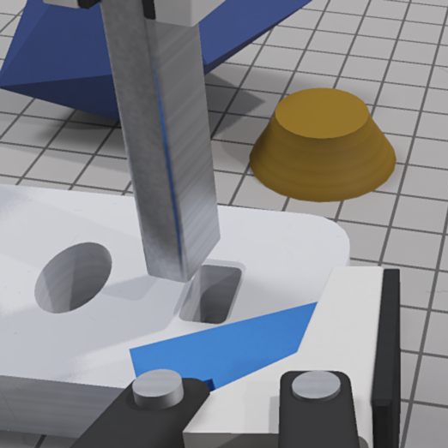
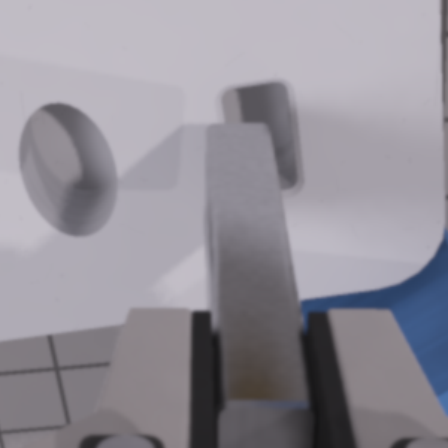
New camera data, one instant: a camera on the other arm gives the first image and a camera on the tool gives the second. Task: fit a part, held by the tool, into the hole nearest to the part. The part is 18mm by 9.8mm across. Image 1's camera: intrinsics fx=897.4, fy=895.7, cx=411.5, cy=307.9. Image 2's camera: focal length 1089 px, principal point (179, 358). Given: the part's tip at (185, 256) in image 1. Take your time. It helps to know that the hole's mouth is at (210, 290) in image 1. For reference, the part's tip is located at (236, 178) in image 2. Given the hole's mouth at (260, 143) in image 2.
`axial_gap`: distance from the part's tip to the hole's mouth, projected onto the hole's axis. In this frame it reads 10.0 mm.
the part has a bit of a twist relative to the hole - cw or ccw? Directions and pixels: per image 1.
cw

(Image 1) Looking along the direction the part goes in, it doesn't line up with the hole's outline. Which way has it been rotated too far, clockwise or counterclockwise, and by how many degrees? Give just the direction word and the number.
clockwise 9

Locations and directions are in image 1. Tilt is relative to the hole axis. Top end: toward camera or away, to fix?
toward

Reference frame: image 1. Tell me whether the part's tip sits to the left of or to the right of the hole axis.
Left

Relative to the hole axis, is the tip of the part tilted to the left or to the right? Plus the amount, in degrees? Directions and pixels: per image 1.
1° left

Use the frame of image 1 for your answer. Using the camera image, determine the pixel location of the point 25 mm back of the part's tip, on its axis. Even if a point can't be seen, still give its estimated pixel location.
(171, 156)

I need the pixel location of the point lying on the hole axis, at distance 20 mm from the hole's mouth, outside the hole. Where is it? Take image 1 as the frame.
(200, 220)

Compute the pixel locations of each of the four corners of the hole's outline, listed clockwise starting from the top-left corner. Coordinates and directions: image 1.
(198, 260), (243, 265), (223, 321), (175, 317)

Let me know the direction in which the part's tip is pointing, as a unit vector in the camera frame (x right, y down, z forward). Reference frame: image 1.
[-0.06, 0.76, 0.65]

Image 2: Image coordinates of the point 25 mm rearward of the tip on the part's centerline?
(243, 252)

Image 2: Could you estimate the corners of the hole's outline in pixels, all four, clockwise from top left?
(219, 92), (287, 82), (299, 190), (235, 200)

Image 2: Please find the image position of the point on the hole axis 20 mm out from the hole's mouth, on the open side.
(269, 201)

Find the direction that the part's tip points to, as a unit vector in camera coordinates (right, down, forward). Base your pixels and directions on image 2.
[0.01, -0.53, 0.85]

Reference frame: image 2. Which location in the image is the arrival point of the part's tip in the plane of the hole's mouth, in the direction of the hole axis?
(233, 150)

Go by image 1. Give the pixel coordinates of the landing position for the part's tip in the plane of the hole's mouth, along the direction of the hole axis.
(190, 289)
